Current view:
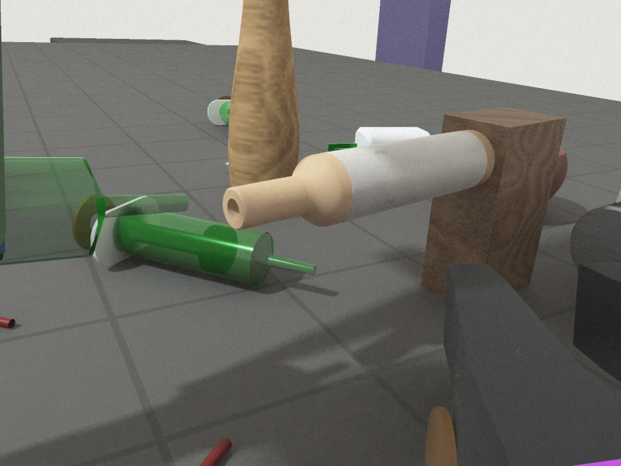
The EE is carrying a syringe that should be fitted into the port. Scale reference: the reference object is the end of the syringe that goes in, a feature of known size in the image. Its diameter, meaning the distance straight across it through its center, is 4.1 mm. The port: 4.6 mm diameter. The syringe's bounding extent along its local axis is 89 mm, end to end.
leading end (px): (185, 202)
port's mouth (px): (233, 209)
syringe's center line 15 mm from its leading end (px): (107, 206)
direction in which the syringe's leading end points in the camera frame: [0.83, -0.08, 0.56]
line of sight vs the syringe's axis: 69°
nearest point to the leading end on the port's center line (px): (191, 218)

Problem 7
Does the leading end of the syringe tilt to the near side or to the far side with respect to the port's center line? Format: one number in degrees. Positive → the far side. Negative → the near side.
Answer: -4

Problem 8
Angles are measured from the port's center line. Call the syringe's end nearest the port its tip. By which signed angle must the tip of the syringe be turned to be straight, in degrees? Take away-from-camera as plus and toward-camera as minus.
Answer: +4°

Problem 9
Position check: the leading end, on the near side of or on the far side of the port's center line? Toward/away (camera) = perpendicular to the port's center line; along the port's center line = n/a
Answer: far side

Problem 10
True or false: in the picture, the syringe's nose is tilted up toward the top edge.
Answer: False

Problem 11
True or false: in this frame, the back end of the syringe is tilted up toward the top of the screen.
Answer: True
